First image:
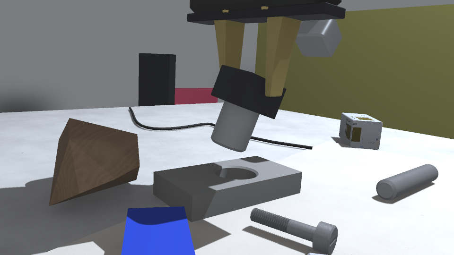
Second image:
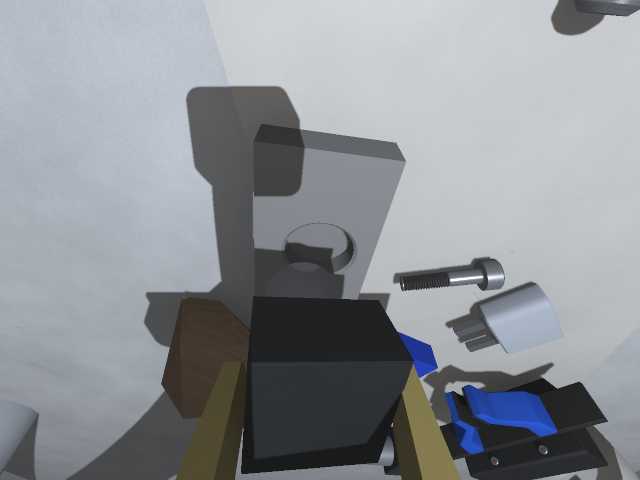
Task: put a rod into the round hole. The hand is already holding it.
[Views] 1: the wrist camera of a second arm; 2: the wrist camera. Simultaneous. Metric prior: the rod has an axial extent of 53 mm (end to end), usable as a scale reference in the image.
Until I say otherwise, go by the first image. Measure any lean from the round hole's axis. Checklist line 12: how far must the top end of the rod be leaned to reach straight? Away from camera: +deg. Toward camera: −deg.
-6°
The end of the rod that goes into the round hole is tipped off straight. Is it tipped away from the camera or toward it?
toward
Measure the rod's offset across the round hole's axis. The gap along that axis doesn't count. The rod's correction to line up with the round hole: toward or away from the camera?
Toward
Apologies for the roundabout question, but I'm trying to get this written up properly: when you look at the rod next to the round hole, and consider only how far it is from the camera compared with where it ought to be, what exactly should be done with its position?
Move it closer to the camera
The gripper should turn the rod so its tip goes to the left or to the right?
So the tip goes to the right.
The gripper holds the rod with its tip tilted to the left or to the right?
The tip is tilted to the left.
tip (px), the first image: (227,146)
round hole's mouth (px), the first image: (235,172)
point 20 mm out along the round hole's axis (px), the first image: (237,144)
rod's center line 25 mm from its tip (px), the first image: (239,113)
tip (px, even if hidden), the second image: (300,290)
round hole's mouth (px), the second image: (319,253)
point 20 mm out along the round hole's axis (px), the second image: (319,289)
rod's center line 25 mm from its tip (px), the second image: (308,335)
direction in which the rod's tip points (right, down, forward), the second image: [-0.15, -0.41, 0.90]
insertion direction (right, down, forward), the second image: [0.00, -0.65, 0.76]
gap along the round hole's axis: 18 mm
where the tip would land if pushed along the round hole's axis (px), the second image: (302,258)
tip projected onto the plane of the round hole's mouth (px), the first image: (225,170)
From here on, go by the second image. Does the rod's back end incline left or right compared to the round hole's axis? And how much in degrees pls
8 deg right
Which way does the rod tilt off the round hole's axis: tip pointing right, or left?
left
